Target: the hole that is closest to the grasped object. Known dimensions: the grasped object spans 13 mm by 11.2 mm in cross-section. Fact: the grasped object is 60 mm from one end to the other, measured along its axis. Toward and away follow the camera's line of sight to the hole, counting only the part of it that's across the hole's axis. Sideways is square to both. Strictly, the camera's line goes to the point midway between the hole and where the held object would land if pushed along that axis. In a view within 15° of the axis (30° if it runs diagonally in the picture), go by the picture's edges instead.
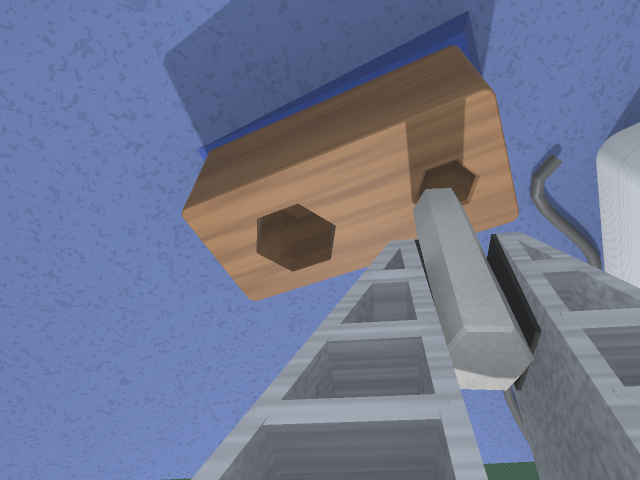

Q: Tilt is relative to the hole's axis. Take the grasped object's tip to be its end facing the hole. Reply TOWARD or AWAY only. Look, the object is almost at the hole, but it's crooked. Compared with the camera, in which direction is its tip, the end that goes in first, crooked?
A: AWAY
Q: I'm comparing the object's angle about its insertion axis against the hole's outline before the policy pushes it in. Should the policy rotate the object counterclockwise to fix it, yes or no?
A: Yes.
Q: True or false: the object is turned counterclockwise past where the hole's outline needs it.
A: False
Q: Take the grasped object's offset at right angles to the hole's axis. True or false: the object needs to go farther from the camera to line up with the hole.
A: False
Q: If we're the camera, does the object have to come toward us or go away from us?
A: toward us
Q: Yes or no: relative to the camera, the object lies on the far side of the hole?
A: Yes
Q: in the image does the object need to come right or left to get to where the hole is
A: right
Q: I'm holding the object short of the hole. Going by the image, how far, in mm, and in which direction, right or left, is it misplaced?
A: 4.1 mm, left
